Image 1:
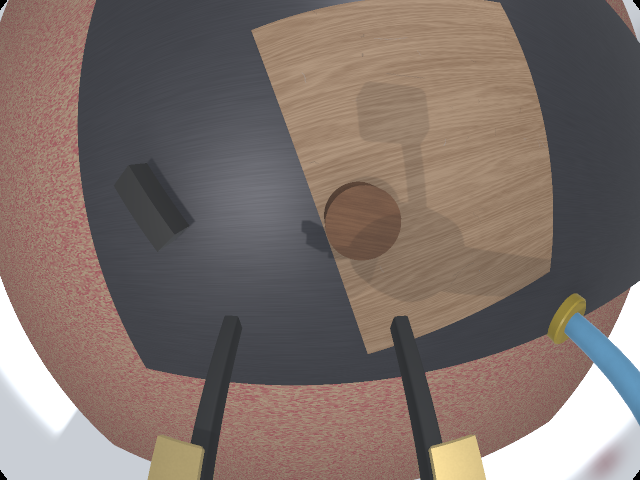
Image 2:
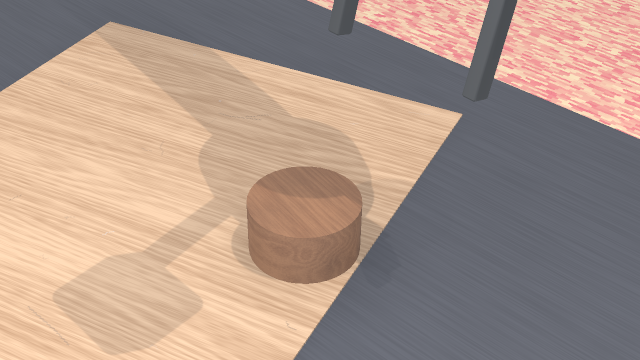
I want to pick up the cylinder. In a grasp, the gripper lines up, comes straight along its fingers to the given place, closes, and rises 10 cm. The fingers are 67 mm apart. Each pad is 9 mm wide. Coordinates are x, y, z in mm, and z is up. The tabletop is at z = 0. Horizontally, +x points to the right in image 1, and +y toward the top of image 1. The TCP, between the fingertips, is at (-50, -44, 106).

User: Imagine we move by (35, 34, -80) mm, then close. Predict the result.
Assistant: It's held firmly, and lifts cleanly.
